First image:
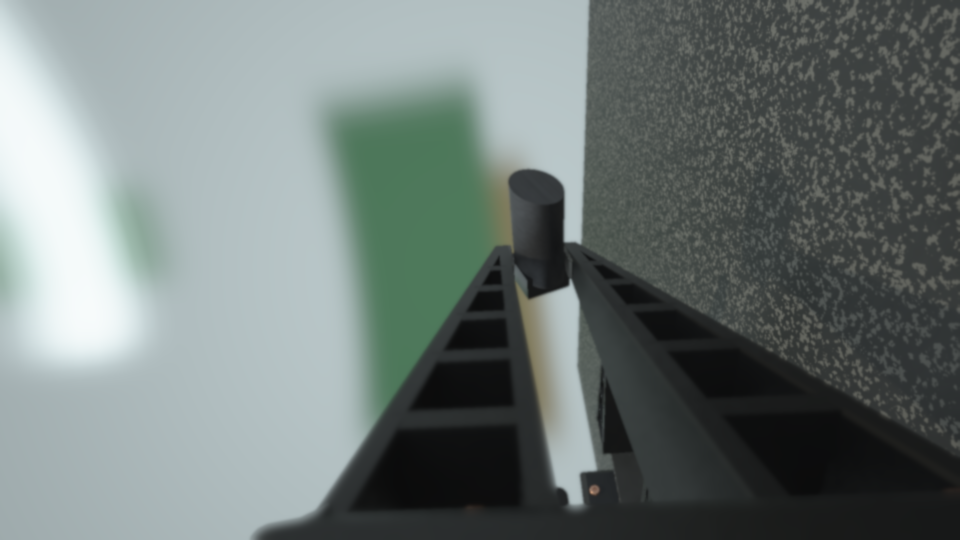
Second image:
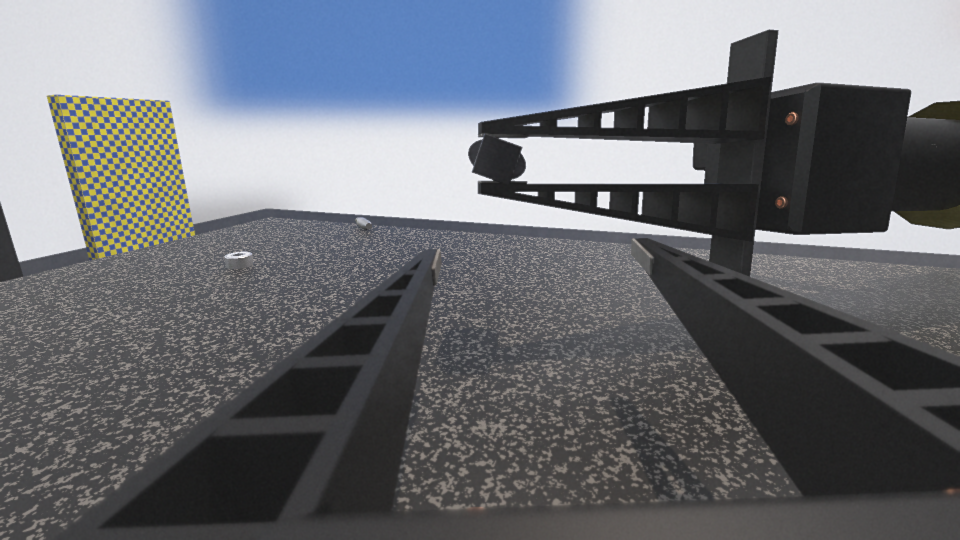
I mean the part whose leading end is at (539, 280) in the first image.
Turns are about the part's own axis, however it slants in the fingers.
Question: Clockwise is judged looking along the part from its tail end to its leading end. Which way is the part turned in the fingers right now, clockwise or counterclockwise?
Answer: Counterclockwise
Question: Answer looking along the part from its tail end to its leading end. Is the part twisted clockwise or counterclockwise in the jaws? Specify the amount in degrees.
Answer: 19° counterclockwise
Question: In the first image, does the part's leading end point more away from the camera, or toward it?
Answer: Away
